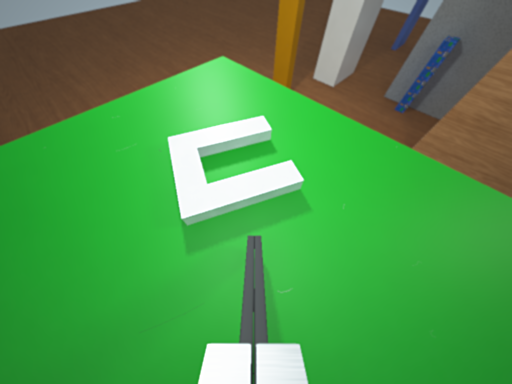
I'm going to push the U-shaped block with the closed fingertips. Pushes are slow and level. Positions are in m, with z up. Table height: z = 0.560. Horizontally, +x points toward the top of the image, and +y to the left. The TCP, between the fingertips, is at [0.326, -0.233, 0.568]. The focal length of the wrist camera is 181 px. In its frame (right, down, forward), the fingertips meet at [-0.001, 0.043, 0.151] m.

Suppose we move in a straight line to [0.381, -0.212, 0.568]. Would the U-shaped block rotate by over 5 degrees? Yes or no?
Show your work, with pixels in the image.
The push goes from [254, 244] to [233, 188].
In the image, it goes mostly up.
The center of mass is at [223, 164].
The push's line passes through the center of mass.
Pushing up, through the center of mass, slides it with almost no turn.
Answer: No
